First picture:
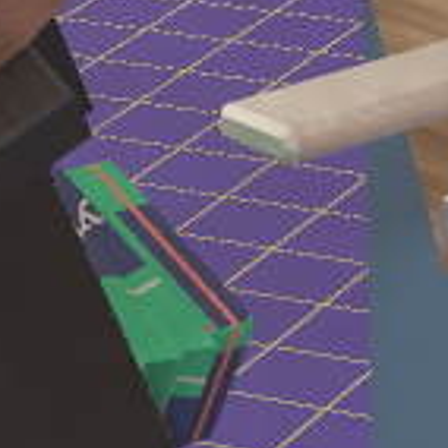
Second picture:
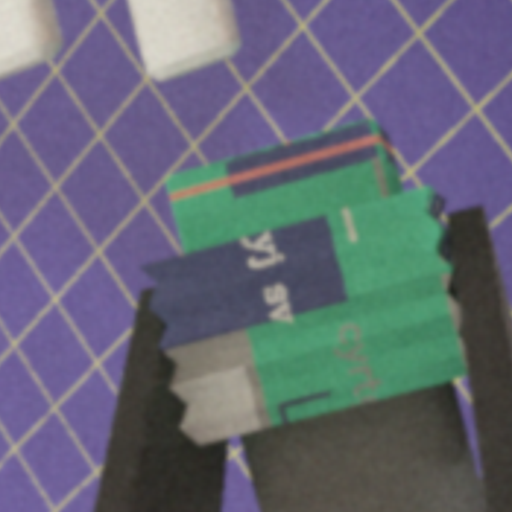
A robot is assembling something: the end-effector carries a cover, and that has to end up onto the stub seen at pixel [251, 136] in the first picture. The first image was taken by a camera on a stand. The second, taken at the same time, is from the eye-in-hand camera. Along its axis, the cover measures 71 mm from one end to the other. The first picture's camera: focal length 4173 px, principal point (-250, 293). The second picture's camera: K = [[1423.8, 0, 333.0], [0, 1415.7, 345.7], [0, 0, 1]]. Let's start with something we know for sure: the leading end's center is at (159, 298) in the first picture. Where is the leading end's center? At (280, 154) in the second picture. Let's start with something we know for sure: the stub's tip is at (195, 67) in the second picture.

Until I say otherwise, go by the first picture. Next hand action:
Tilt the cover's tail end 3 degrees away from the camera, pivoting on its leading end. Twist it 25 degrees counterclockwise, as seen from its tail end. Shift the cover 12 mm up in the image and 8 mm toward the camera. Then guide it straight on.

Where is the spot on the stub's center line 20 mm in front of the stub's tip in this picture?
(73, 189)

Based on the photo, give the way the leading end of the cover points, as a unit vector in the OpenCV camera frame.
[0.83, -0.23, 0.51]

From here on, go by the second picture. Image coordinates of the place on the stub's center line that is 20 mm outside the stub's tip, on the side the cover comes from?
(243, 257)

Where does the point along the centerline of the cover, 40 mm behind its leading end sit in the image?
(371, 500)

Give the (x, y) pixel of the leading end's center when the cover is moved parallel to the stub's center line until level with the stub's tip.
(259, 71)

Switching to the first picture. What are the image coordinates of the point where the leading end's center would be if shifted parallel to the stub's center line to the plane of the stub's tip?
(241, 272)

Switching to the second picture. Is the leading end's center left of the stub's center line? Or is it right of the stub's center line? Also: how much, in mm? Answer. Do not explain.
right, 6 mm

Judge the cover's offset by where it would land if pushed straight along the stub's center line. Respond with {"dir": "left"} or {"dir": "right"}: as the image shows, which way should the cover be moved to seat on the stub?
{"dir": "left"}

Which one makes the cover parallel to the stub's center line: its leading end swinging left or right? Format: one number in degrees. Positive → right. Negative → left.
1

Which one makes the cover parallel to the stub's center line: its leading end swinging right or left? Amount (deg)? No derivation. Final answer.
right, 1 degree
